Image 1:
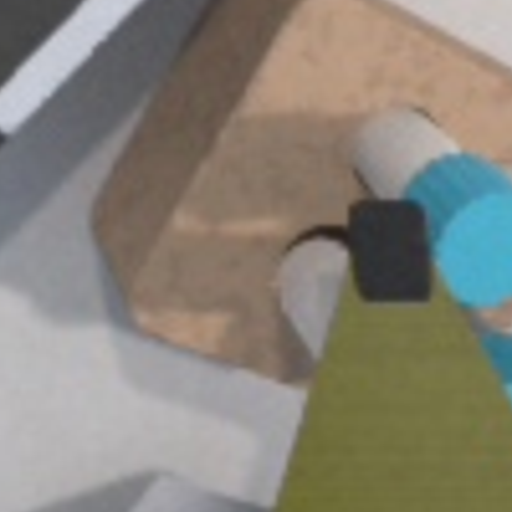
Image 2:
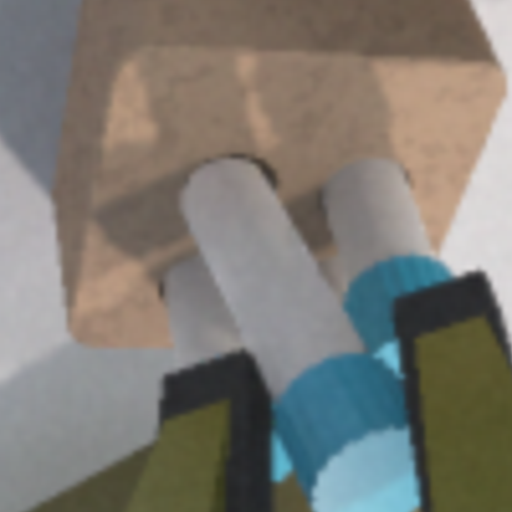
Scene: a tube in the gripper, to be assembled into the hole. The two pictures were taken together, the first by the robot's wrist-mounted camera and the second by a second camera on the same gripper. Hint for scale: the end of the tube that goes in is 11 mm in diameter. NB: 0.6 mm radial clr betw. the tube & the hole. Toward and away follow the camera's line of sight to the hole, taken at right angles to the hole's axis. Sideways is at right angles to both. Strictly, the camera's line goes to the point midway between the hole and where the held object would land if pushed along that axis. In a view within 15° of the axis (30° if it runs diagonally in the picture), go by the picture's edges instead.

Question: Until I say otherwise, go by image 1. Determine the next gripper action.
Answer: Tilt the tube's back end 12° away from the camera, pivoting on its leading end. Move the tube 1.7 mm right. Then push it straight in.
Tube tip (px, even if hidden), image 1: [315, 278]
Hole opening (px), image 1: [323, 266]
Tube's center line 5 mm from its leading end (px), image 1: [324, 290]
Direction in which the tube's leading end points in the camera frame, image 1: [-0.21, -0.25, 0.94]
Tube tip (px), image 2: [221, 192]
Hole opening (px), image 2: [230, 190]
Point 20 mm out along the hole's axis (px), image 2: [259, 311]
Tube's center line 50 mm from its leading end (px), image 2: [375, 476]
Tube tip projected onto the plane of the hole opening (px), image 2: [220, 185]
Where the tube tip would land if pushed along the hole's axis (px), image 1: [312, 274]
